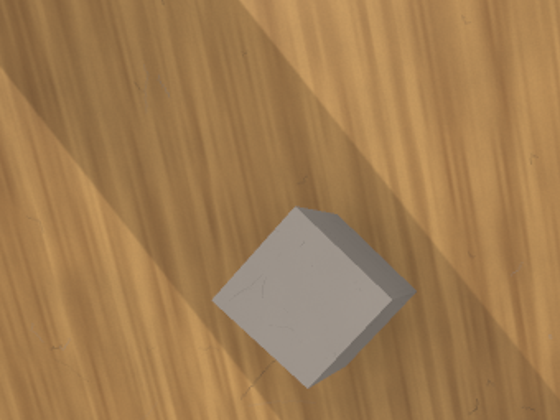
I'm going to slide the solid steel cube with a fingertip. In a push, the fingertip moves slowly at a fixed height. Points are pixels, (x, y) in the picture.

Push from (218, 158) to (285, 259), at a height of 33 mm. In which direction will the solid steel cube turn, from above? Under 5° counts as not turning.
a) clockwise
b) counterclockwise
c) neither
c
